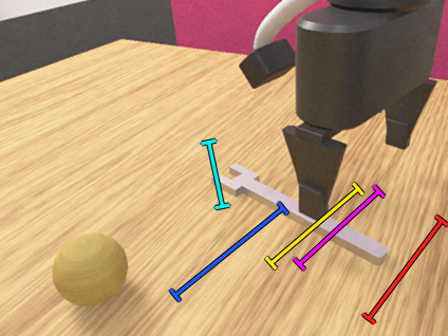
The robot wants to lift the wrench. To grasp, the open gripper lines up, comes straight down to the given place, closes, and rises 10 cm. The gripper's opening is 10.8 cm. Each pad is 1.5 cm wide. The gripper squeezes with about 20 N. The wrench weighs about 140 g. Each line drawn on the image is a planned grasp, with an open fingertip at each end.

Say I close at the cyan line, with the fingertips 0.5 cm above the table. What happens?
It slips out of the fingers as they lift.
